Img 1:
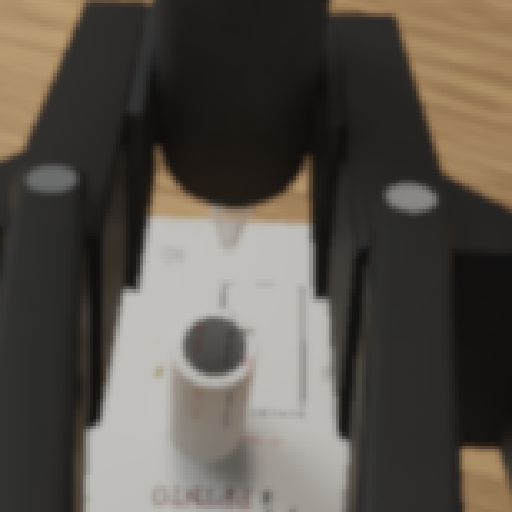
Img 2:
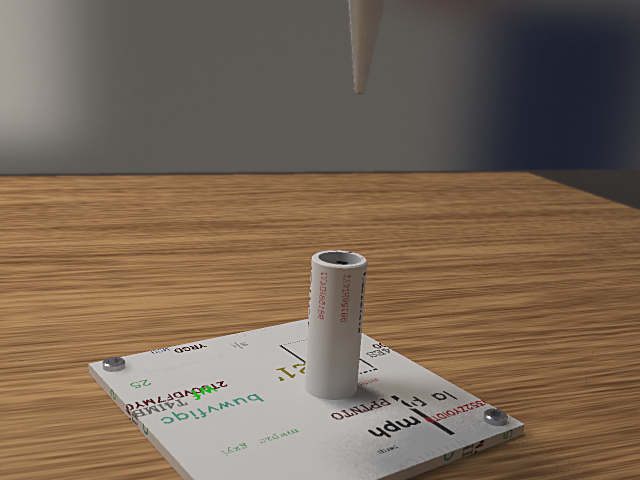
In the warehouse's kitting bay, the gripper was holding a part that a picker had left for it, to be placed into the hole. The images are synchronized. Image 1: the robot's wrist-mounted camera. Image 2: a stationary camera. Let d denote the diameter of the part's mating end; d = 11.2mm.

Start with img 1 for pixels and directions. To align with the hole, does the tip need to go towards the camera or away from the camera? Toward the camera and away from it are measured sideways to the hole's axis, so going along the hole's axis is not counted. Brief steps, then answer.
Img 1: tip at (228, 243), hole at (215, 346)
Img 2: tip at (359, 93), hole at (339, 258)
Let g be the gap along the axis, d the offset away from img 1's camera, and s the offset to the right in img 1
s ≈ 0.2 mm
In img 1 it looks 15.0 mm out along the axis: 0.4 g + 0.91 d = 15.0
In img 2 it looks 41.8 mm out along the axis: 0.96 g + 0.25 d + 0.16 s = 41.8
Solving: g = 44.3 mm, d = -3.0 mm
=> away

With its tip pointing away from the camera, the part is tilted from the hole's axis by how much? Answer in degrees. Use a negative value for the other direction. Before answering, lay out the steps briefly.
If it were straight, the part would be seen about 28° from end-on
It's seen about 25° from end-on
Its back end leans 28 - 25 = 3° towards the camera, so its tip points away from the camera
=> 3

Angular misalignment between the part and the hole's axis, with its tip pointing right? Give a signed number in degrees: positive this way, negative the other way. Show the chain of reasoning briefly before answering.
Tip at (228, 243)
50 mm back along its center line: (238, 63)
If it were straight, that would be at (253, 45)
The difference has a component of 12.9 px left
At about 8.52 px/mm, that's 12.9 / 8.52 = 1.5 mm
Its back end leans asin(1.5 / 50) = 2° that way, so its tip points right
=> 2

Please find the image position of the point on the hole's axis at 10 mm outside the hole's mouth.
(218, 322)

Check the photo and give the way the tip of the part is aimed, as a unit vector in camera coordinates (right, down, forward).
[-0.04, 0.50, 0.86]

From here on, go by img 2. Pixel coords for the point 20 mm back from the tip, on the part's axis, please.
(365, 10)

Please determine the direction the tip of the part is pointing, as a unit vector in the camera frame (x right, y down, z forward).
[-0.06, 0.94, 0.33]

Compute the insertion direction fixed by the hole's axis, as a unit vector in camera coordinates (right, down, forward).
[-0.06, 0.96, 0.27]

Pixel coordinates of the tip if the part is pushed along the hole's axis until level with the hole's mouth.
(346, 261)

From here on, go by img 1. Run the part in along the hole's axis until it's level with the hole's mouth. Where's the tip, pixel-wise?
(213, 363)

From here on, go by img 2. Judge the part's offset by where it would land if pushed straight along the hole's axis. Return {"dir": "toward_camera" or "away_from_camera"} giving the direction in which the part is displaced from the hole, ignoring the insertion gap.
{"dir": "toward_camera"}

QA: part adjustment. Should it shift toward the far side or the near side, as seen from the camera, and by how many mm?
Far side, 2.6 mm
